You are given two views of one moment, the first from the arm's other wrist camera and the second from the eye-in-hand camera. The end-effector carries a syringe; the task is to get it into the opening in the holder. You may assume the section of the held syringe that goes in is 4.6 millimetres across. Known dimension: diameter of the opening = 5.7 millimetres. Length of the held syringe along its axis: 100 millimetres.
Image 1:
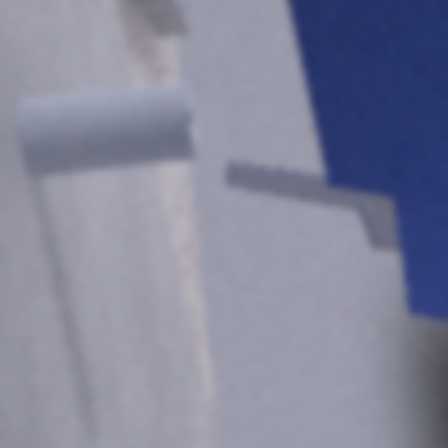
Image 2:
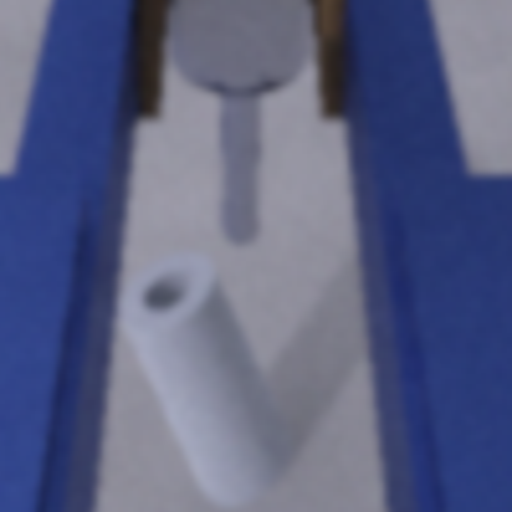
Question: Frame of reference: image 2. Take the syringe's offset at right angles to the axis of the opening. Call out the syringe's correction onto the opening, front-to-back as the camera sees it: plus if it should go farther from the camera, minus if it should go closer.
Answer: +4.1 mm

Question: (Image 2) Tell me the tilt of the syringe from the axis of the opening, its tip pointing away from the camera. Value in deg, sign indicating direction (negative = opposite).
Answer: 11

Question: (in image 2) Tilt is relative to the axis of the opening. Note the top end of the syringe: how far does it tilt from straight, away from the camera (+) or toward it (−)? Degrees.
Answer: -11°

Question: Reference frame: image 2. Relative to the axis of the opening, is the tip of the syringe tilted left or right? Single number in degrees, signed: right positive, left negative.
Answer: -19

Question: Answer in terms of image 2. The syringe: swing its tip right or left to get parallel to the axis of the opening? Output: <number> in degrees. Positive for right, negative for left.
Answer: 19
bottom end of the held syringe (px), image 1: (228, 174)
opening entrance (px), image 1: (192, 121)
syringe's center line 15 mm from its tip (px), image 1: (329, 190)
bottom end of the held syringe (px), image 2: (240, 232)
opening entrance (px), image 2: (167, 290)
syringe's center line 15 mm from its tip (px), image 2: (240, 115)
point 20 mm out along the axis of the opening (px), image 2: (97, 140)
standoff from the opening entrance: 4.5 mm
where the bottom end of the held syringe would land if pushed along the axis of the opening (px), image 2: (255, 266)
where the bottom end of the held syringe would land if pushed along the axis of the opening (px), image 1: (197, 177)
